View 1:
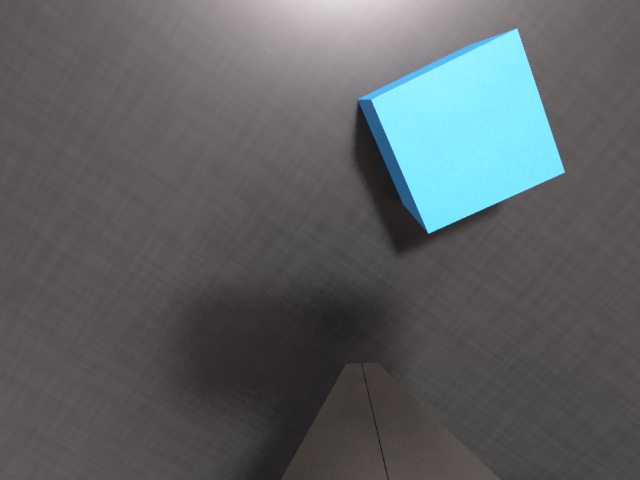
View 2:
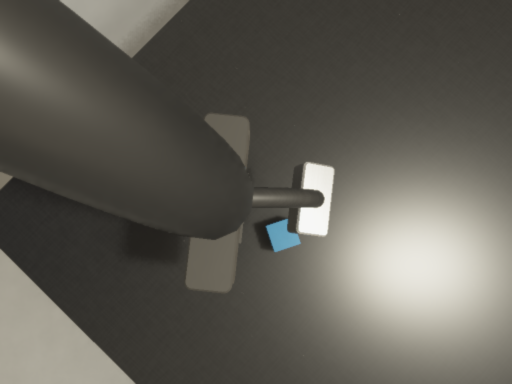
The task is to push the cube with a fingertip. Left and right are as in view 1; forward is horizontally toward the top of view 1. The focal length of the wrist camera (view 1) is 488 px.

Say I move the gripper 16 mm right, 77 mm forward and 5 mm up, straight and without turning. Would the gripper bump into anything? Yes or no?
Yes

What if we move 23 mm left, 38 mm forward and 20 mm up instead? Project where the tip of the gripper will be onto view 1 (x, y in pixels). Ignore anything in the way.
(249, 249)
